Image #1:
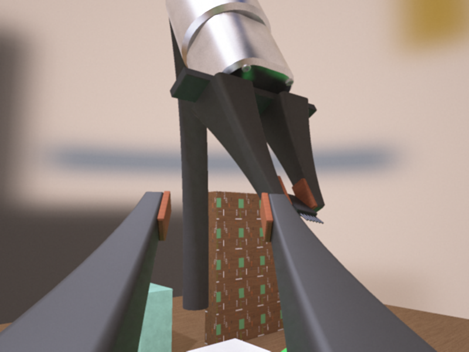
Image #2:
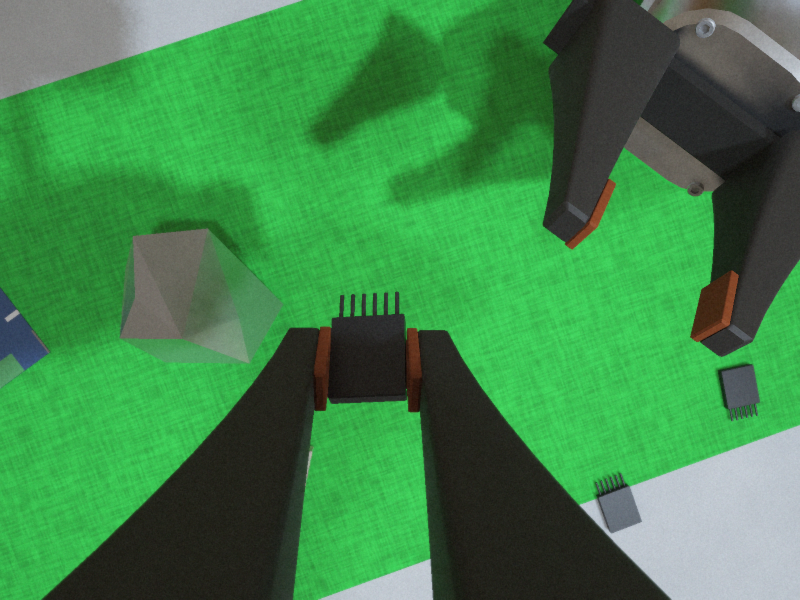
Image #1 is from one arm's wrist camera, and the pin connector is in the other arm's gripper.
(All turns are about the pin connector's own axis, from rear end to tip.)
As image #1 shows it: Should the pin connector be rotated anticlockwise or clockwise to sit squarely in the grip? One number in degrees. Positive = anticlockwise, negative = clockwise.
9

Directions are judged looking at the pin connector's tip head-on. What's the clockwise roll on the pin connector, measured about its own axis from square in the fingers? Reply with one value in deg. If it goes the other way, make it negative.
9

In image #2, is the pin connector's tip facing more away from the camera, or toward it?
Away

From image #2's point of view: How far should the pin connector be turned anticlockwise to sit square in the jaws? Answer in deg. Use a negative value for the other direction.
-9
